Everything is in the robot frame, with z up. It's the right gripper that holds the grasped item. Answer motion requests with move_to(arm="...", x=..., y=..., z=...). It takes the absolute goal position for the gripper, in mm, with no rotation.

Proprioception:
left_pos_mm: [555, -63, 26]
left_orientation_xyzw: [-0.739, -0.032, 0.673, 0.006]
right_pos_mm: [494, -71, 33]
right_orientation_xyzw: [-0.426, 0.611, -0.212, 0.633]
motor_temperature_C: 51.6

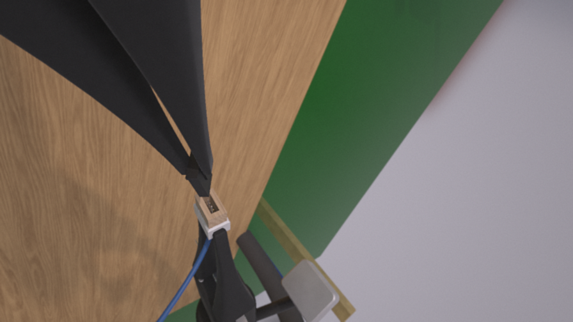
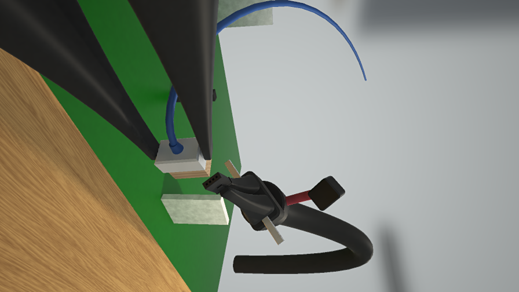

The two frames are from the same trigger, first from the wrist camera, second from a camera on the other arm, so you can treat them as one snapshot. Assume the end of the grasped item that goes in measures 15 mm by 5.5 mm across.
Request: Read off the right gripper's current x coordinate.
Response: 494 mm

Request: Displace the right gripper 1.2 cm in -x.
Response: move_to(arm="right", x=482, y=-71, z=33)
